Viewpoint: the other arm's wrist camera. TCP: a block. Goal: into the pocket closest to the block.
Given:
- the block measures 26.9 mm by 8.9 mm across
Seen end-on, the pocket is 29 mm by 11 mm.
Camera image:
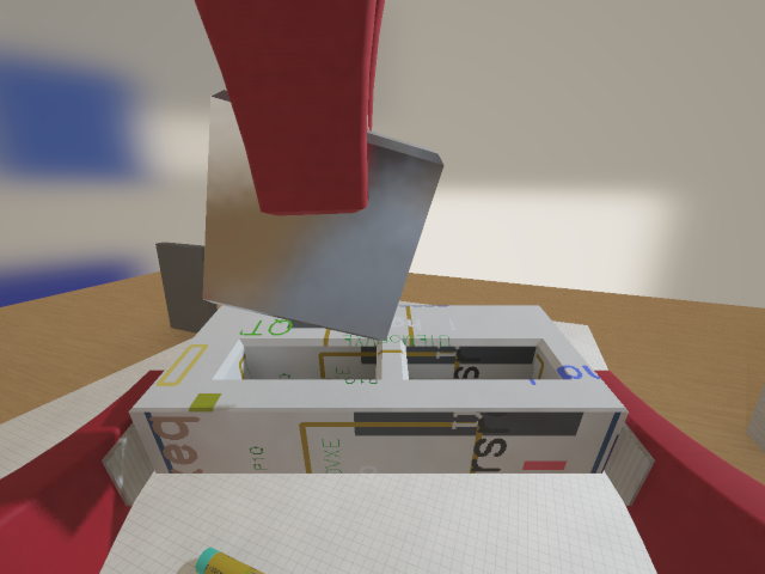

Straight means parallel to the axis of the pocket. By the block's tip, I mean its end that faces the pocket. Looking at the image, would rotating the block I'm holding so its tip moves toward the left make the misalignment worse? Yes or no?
Yes

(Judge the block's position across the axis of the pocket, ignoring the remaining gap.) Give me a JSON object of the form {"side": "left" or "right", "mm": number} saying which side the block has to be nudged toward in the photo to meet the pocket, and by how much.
{"side": "left", "mm": 0.6}

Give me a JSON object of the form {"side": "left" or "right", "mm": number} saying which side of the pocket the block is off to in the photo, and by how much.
{"side": "right", "mm": 0.6}

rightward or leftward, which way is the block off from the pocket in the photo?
rightward

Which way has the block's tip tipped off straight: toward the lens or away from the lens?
Away from the lens, by 5°.

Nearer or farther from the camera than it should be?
nearer

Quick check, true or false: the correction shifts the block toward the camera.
False
